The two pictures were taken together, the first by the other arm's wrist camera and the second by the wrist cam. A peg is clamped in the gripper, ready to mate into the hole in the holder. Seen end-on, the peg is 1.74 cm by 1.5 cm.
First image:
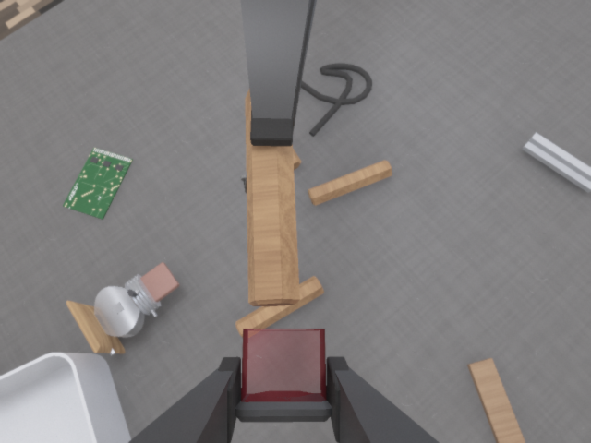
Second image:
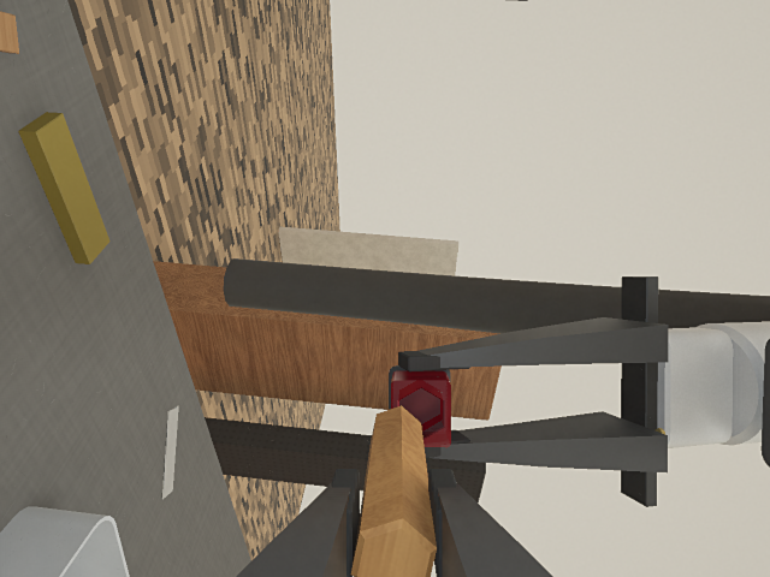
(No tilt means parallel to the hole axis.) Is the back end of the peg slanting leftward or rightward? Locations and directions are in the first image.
It slants leftward.
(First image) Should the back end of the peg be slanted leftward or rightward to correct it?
It should be slanted rightward.
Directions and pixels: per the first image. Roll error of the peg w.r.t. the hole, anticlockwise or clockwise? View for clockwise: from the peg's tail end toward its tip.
clockwise
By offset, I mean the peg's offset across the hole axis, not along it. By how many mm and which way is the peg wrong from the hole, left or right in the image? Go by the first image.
3.2 mm left
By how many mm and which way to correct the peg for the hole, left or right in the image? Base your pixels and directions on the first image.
3.2 mm right
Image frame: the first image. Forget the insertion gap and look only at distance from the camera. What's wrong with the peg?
Too far from the camera.
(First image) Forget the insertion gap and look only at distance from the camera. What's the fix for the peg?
Move it toward the camera.
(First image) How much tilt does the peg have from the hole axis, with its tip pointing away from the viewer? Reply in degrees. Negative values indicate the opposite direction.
0.9
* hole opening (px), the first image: (284, 329)
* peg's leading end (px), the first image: (274, 304)
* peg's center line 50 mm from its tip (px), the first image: (269, 163)
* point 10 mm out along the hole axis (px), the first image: (284, 296)
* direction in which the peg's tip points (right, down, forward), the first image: [0.05, 0.96, -0.26]
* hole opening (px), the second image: (421, 413)
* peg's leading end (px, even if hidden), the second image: (396, 429)
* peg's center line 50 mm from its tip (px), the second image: (394, 496)
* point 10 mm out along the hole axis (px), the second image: (421, 421)
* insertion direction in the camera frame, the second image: [0.04, -0.02, 1.00]
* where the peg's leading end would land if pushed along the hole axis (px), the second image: (396, 423)
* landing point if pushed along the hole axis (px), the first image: (273, 330)
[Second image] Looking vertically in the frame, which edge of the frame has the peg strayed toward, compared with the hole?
The bottom edge
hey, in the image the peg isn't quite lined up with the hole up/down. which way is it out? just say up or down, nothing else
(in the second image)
down
